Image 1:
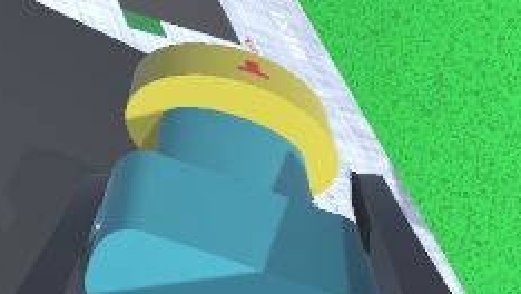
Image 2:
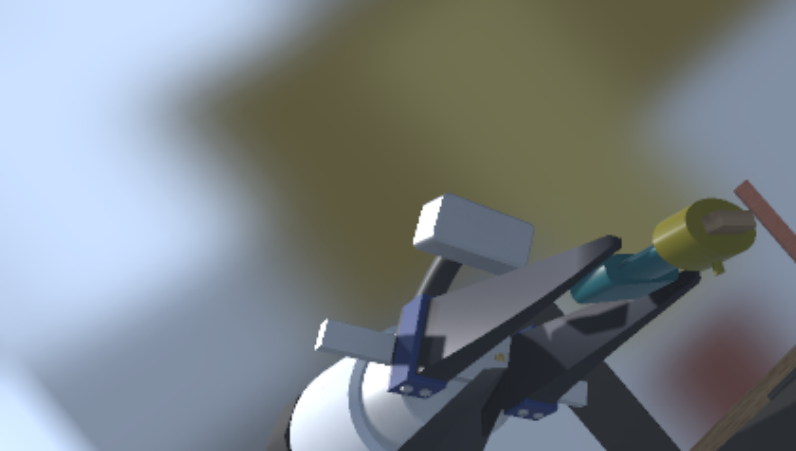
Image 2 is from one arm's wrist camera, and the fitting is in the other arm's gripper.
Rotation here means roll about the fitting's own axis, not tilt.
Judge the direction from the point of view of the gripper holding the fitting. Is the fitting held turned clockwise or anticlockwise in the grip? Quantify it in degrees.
Clockwise, 21°
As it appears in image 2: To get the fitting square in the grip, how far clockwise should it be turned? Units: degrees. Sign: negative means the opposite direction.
21
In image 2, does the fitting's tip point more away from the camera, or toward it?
Toward
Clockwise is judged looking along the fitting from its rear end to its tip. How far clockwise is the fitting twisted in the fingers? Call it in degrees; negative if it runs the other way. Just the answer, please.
21
